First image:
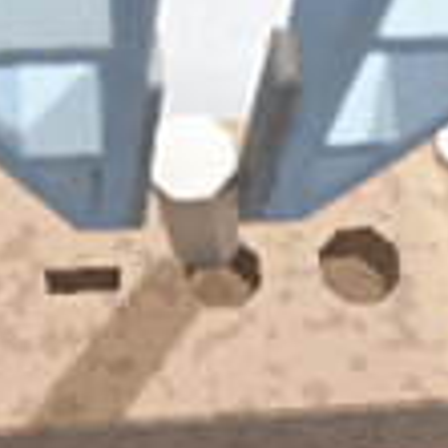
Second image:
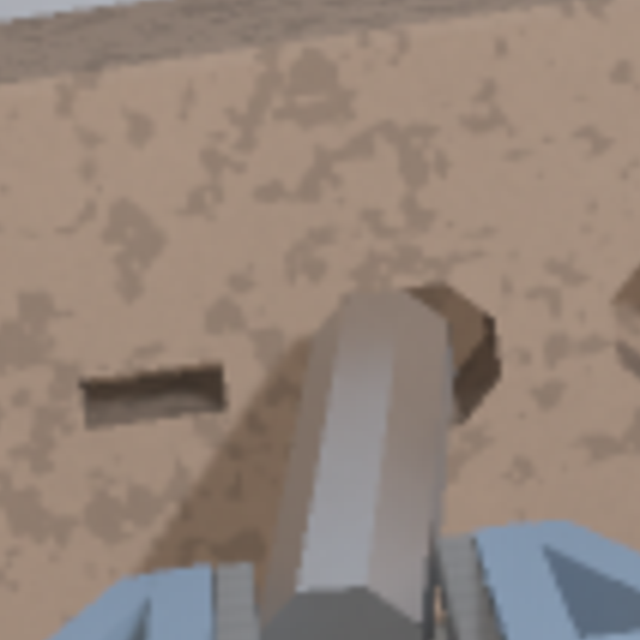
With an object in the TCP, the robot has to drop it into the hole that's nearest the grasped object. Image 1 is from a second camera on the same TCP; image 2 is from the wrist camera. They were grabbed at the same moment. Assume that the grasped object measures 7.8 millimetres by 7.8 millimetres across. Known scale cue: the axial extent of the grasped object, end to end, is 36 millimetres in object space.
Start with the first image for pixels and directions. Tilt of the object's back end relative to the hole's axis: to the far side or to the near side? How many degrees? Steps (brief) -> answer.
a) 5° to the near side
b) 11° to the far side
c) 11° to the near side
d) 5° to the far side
Leading end at (205, 236)
30 mm back along its center line: (192, 171)
If it were straight, that would be at (229, 125)
The difference has a component of 50.9 px to the near side
At about 9.3 px/mm, that's 50.9 / 9.3 = 5.5 mm
Its back end leans asin(5.5 / 30) = 11° that way, so its leading end points to the far side
=> c

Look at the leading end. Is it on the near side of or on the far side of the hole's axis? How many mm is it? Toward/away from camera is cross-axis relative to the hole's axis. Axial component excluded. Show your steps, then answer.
The first image: leading end at (205, 236), hole at (223, 272)
The second image: leading end at (383, 353), hole at (423, 358)
Let g be the gap along the axis, d the offset away from the first image's camera, and s the offset to the right in the first image
s ≈ -3.0 mm
In the first image it looks 3.5 mm out along the axis: 0.35 g + 0.94 d + 0.02 s = 3.5
In the second image it looks -0.9 mm out along the axis: 0.26 g - 0.87 d + 0.42 s = -0.9
Solving: g = 6.3 mm, d = 1.5 mm
=> Far side, 1.5 mm

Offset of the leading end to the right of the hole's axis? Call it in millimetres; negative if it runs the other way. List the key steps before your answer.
Leading end at (205, 236), hole at (223, 272)
Gap along the axis ≈ 6.2 mm
Pushed straight in, it lands at (200, 255)
Its miss has a component of 25.8 px left
Scale that way ≈ 8.47 px/mm
Offset = 25.8 / 8.47 = 3.0 mm
=> -3.0

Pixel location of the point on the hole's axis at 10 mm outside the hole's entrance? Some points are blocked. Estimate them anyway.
(231, 242)

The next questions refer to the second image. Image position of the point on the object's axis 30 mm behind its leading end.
(350, 602)

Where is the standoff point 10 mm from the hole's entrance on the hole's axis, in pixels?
(436, 402)

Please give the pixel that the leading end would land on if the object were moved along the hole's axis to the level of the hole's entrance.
(377, 327)
